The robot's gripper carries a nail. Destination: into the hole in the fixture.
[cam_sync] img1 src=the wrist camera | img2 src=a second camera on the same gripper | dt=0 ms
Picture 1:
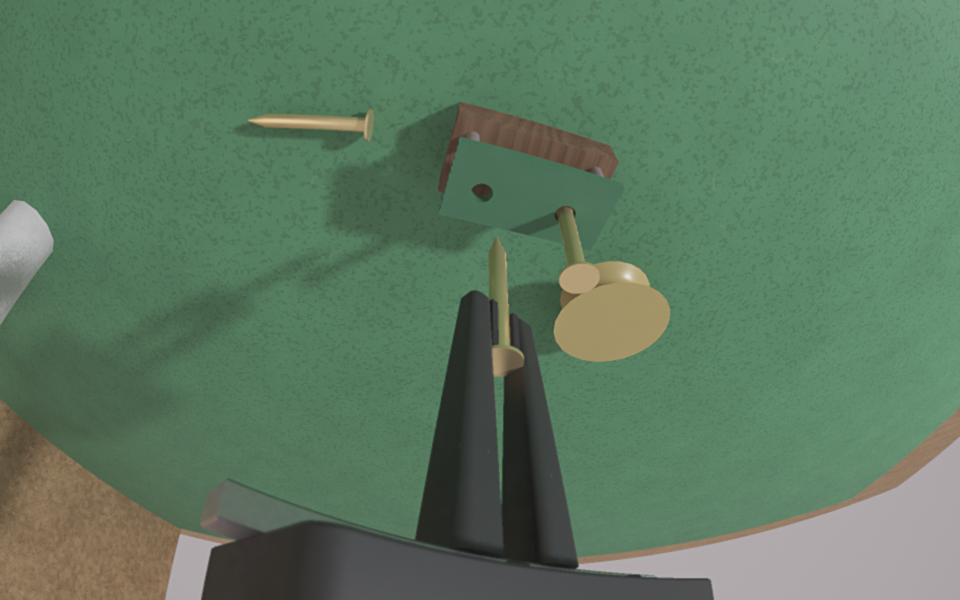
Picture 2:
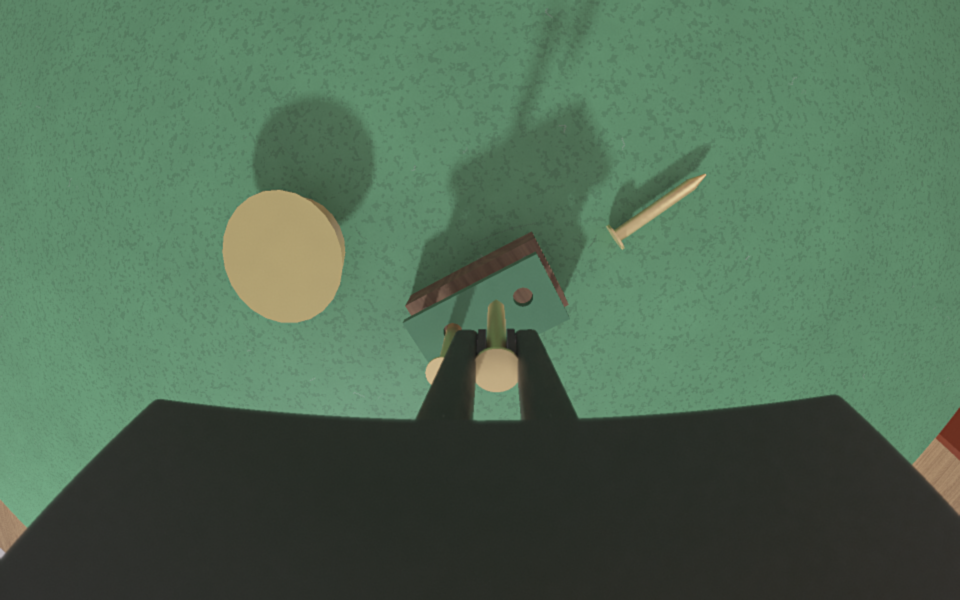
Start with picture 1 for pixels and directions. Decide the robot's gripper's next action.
Move the nail 5 mm left and 10 mm toward the camera. Then push it straight in.
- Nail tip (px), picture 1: (496, 237)
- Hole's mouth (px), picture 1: (481, 193)
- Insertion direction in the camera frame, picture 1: [0.00, -0.71, 0.70]
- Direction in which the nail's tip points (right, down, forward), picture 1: [0.00, -0.71, 0.70]
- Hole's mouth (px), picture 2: (523, 297)
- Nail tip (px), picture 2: (496, 300)
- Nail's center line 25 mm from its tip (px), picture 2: (496, 328)
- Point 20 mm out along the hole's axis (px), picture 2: (526, 317)
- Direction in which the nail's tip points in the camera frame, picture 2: [0.02, -0.33, 0.94]
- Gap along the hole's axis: 13 mm
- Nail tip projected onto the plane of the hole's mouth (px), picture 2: (496, 288)
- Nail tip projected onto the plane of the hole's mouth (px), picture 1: (495, 216)

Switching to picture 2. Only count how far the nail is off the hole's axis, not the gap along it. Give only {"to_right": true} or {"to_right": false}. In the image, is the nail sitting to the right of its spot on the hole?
{"to_right": false}
